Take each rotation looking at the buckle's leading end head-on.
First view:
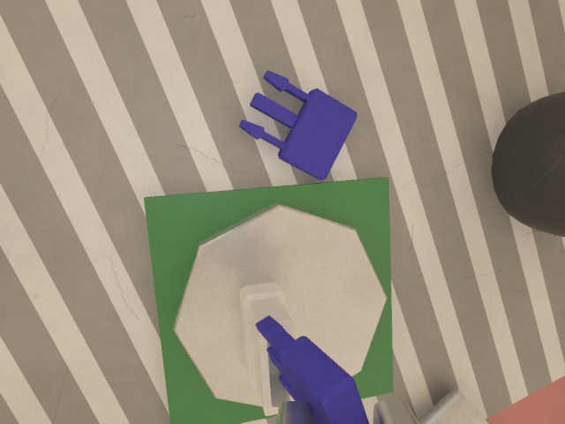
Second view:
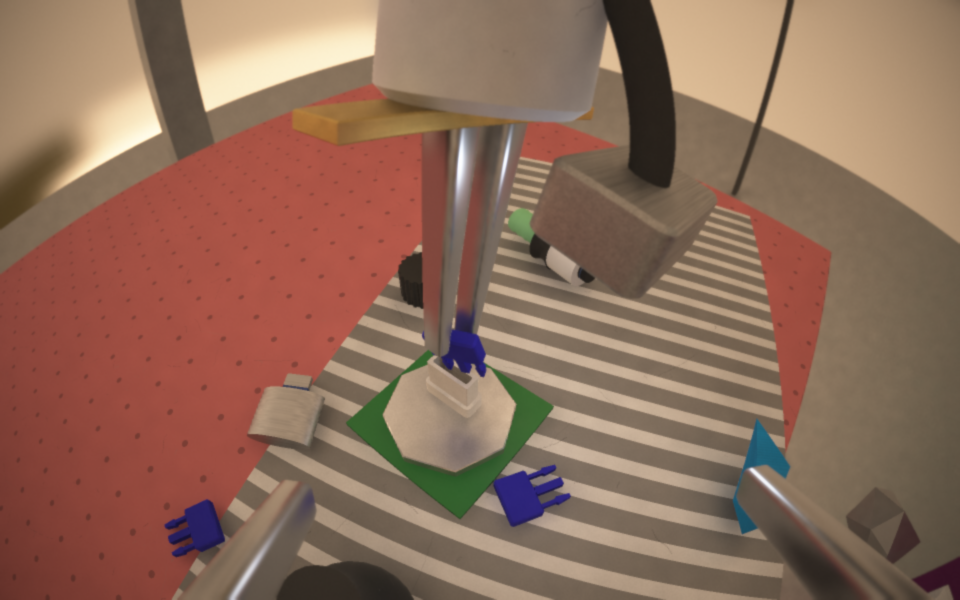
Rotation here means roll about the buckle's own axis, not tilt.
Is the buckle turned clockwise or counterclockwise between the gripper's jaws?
Clockwise
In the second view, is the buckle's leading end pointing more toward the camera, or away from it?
Away
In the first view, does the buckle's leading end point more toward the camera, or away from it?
Away
